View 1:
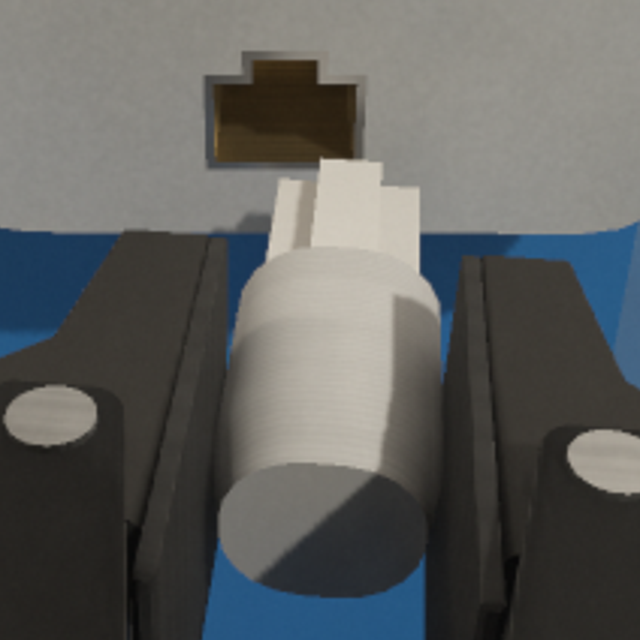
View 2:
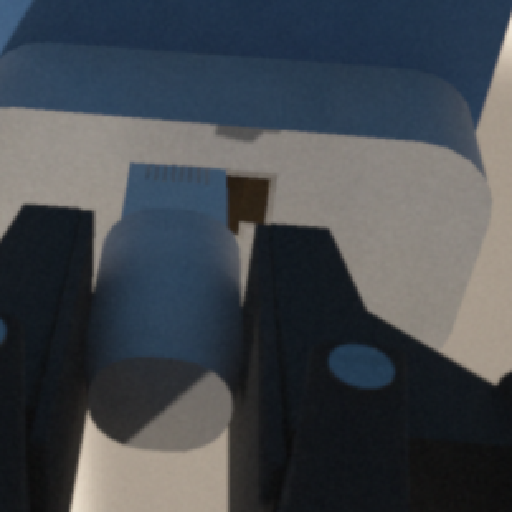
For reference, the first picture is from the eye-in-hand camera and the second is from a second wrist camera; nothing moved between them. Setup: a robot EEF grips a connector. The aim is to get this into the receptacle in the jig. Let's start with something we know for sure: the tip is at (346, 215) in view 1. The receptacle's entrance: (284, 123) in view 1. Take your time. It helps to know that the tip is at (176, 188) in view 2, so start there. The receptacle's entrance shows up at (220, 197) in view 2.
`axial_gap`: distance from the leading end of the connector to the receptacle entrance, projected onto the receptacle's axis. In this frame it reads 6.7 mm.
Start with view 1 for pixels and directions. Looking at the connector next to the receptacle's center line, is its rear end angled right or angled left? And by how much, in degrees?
left, 5°
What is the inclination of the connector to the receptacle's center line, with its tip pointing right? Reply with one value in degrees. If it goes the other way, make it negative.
5
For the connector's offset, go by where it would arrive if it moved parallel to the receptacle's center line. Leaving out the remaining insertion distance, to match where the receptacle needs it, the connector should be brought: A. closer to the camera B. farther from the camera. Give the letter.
A
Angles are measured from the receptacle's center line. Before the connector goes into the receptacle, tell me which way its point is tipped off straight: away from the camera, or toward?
Toward
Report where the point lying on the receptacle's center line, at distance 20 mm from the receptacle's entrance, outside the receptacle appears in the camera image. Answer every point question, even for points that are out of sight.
(285, 235)
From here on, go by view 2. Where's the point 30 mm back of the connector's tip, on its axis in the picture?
(163, 350)
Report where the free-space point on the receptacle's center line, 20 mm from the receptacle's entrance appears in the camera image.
(205, 297)
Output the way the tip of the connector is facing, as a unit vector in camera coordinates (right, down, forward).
[0.10, -0.62, 0.78]
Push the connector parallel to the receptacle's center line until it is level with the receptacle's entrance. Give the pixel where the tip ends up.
(182, 158)
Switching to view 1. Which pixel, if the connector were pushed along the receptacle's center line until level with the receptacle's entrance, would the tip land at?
(343, 180)
